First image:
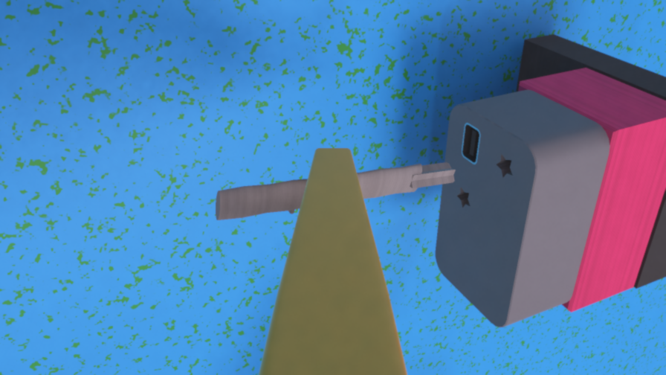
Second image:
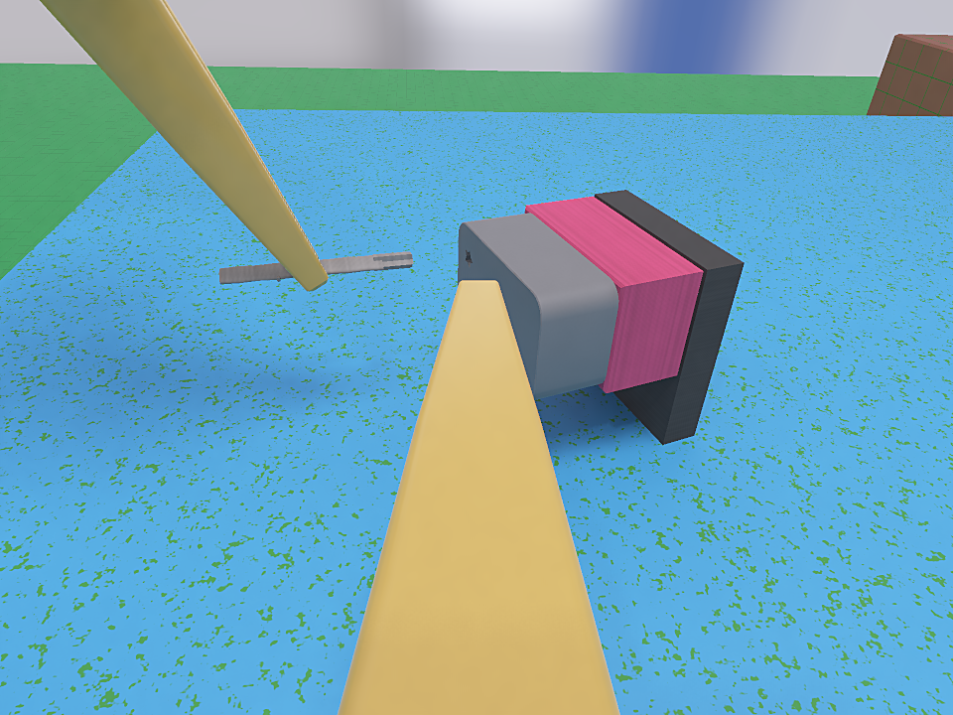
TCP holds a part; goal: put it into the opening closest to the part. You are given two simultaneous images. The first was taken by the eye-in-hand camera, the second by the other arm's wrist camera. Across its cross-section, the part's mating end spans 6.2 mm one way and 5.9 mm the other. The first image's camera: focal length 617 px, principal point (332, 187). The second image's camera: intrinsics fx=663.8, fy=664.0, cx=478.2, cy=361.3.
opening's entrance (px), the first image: (504, 166)
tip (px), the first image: (450, 173)
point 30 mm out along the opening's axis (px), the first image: (421, 188)
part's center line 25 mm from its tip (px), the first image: (375, 183)
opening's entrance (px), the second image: (468, 258)
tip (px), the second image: (412, 259)
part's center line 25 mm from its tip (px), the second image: (345, 265)
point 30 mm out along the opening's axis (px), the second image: (393, 270)
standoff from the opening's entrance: 21.6 mm
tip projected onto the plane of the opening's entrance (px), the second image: (465, 251)
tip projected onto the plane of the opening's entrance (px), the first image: (509, 157)
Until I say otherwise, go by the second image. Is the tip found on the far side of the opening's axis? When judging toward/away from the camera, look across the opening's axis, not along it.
yes
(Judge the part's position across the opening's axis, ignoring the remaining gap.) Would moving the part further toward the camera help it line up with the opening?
Yes
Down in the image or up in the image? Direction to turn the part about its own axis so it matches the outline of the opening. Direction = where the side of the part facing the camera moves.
up
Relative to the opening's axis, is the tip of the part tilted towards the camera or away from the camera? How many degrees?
6 degrees towards
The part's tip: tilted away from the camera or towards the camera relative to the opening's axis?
towards
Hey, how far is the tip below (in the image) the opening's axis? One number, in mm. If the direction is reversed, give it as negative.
-3.0
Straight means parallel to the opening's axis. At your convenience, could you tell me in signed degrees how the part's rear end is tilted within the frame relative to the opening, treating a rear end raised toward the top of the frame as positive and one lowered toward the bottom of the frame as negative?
+4°
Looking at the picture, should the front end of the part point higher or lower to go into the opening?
higher
